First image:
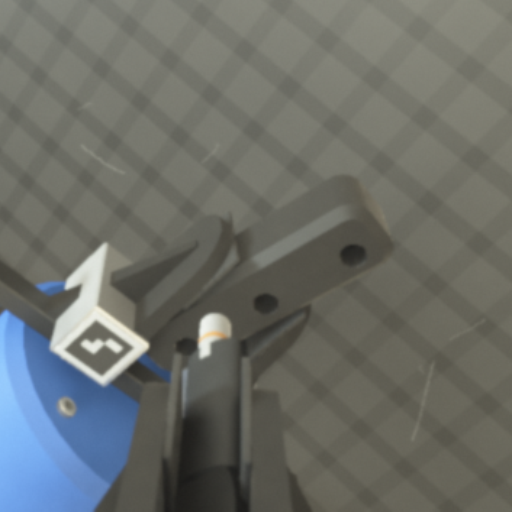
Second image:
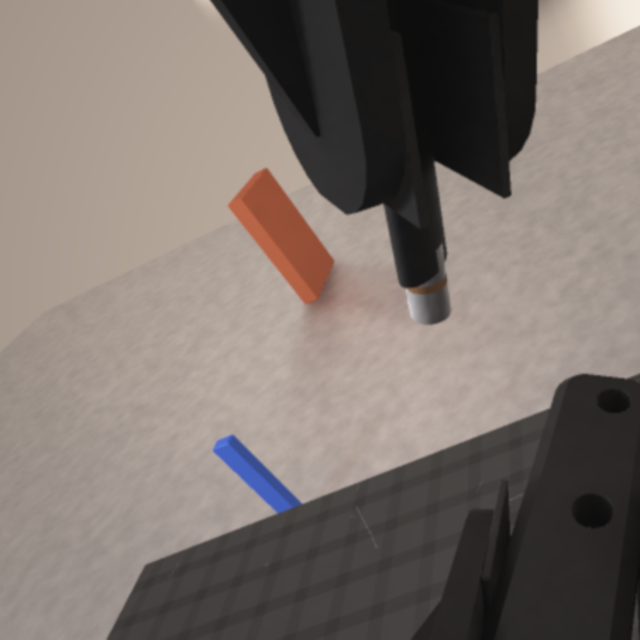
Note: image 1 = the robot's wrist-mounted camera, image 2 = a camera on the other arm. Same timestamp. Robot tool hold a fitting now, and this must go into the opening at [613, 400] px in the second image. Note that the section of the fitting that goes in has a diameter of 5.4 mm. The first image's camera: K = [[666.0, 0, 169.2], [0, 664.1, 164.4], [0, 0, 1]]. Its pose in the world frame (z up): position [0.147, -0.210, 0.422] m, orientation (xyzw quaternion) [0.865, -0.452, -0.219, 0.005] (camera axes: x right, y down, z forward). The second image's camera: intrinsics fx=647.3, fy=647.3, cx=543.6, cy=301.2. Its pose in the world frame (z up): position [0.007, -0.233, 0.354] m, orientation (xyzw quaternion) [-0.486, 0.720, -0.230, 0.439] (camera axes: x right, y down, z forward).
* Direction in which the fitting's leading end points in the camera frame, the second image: [0.04, 0.82, 0.57]
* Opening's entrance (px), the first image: (353, 255)
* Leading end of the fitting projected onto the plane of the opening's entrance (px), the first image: (220, 232)
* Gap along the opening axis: 30.7 mm
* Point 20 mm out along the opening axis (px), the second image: (616, 308)
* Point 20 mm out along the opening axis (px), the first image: (368, 315)

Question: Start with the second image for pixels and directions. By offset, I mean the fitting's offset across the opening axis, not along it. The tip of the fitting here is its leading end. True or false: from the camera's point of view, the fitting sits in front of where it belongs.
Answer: True

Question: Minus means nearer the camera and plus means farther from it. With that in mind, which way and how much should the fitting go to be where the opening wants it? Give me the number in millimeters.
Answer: +13.5 mm

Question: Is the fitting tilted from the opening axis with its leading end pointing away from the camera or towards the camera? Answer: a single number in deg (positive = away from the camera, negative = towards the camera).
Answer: 0
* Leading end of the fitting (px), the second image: (431, 313)
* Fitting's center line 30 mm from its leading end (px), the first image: (208, 465)
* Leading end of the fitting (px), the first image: (215, 324)
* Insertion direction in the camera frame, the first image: [0.09, -0.46, 0.88]
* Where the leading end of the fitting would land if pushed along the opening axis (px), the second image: (457, 469)
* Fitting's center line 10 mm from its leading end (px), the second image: (420, 248)
